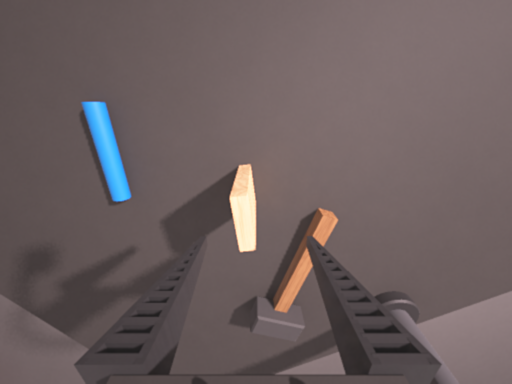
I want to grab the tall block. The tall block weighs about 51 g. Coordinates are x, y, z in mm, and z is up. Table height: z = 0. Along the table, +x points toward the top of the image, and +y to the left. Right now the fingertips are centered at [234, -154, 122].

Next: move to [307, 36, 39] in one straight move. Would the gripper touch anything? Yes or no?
Yes

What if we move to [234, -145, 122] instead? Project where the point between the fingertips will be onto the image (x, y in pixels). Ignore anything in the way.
[245, 240]

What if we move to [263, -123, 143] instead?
[208, 223]
